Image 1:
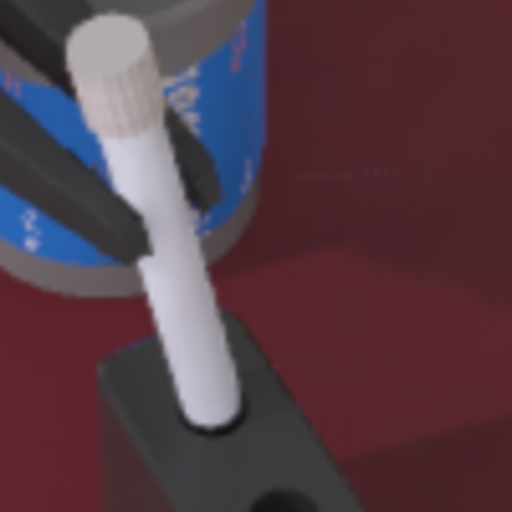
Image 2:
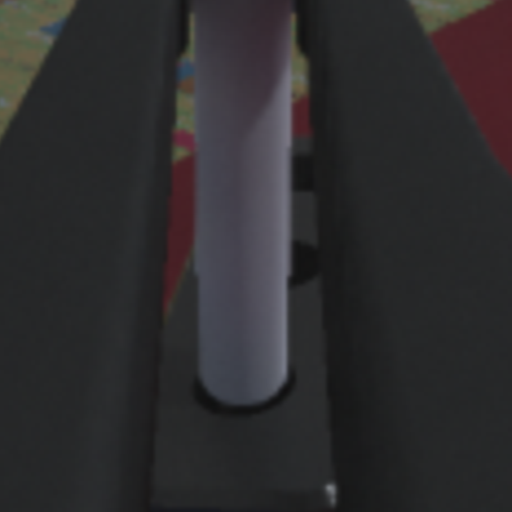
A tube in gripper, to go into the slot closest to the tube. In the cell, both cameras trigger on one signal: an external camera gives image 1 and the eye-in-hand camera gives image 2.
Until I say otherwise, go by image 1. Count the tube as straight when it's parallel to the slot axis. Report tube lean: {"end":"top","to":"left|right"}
{"end":"top","to":"left"}
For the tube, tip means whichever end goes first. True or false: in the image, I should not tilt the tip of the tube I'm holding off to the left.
False
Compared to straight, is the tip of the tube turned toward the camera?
Yes
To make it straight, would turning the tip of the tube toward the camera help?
No
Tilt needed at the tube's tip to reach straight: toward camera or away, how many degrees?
Away, 2°
